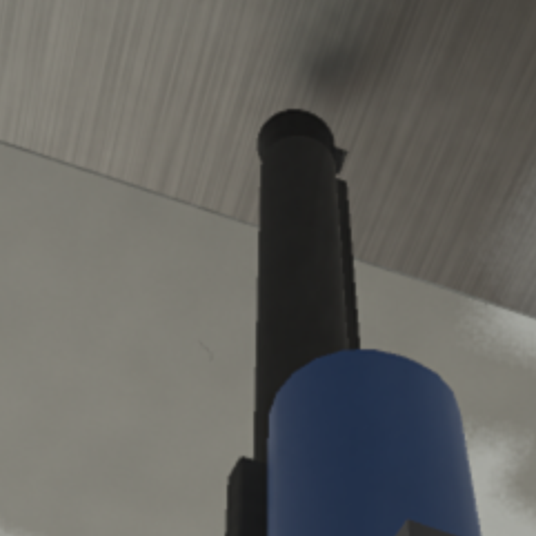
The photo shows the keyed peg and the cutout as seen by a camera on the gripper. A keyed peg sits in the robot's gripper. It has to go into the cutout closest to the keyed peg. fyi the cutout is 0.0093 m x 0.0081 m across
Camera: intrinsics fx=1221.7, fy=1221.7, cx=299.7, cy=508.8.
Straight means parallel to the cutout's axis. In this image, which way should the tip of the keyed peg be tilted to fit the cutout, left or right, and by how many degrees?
Right, 6 degrees

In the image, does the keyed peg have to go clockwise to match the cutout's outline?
No.

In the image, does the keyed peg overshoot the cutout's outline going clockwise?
Yes.

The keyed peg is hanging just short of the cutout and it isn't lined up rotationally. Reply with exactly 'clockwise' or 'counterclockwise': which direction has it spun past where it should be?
clockwise

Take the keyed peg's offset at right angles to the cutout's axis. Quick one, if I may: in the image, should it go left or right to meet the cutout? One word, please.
left

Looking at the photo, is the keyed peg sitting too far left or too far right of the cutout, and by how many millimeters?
Too far right, 0.6 mm

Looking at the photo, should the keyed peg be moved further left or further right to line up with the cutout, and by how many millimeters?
Further left, 0.6 mm

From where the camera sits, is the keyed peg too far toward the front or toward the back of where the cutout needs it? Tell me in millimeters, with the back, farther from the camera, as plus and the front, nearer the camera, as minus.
-3.2 mm
